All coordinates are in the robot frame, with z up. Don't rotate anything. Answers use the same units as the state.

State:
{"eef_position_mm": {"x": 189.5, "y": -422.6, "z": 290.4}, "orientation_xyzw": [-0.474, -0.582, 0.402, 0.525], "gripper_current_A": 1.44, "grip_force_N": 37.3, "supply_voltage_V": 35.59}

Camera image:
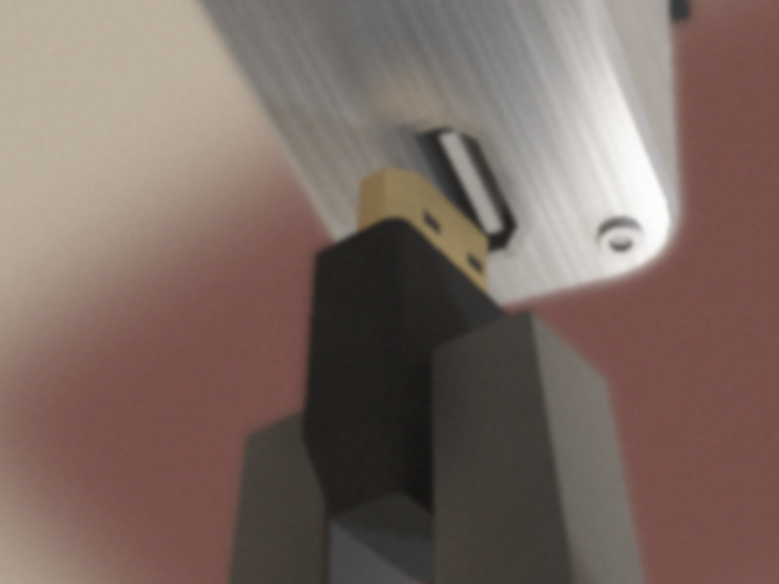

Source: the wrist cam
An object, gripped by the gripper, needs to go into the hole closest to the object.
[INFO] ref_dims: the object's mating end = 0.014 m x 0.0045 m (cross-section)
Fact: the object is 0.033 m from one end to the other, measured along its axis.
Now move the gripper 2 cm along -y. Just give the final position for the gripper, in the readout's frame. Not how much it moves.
{"x": 189.5, "y": -442.6, "z": 290.4}
